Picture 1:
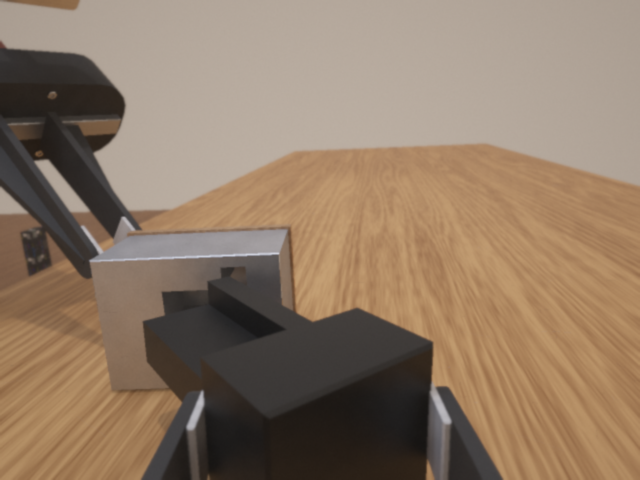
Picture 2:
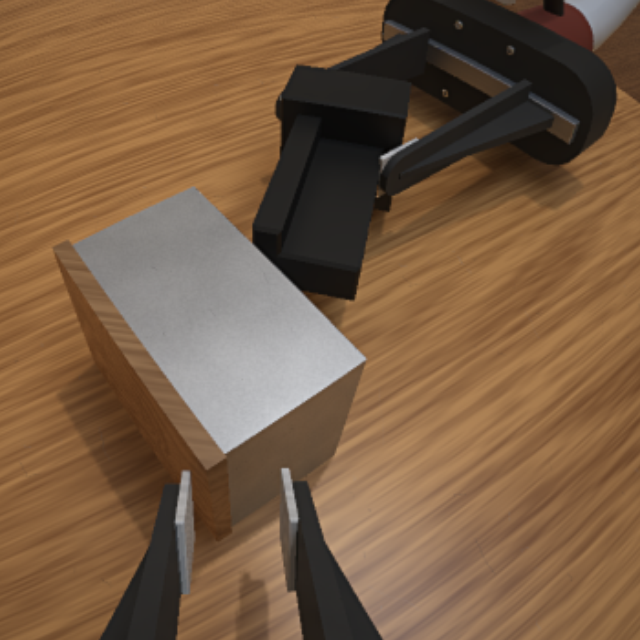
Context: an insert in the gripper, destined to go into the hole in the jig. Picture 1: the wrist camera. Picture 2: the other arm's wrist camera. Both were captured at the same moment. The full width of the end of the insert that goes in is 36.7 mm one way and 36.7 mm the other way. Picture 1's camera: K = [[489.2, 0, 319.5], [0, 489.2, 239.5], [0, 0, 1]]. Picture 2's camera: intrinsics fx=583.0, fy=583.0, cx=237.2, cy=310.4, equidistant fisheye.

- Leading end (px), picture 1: [189, 327]
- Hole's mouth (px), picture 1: [206, 309]
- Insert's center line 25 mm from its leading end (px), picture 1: [216, 350]
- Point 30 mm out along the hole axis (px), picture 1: [187, 339]
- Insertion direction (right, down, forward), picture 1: [0.02, -0.25, 0.97]
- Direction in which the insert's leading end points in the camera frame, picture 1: [-0.61, -0.19, 0.77]
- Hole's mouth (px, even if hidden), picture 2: [254, 297]
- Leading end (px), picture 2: [303, 276]
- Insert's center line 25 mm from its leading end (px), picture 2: [318, 228]
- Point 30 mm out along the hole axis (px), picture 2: [324, 258]
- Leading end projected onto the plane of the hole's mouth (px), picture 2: [259, 302]
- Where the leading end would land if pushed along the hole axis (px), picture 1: [201, 309]
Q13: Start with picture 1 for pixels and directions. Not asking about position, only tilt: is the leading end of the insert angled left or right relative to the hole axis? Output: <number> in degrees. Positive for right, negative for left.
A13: -38
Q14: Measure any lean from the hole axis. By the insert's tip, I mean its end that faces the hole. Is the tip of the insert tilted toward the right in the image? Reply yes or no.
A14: no
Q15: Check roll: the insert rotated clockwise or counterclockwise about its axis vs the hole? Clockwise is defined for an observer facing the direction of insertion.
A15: Clockwise
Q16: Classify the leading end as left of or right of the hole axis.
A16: Left
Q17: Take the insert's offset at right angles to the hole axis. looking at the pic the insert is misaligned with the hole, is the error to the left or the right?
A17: to the left
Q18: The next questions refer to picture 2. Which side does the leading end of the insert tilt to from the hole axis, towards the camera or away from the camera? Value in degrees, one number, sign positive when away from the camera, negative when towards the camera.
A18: -24
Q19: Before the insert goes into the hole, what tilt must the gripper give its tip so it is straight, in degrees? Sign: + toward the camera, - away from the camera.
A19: -24°
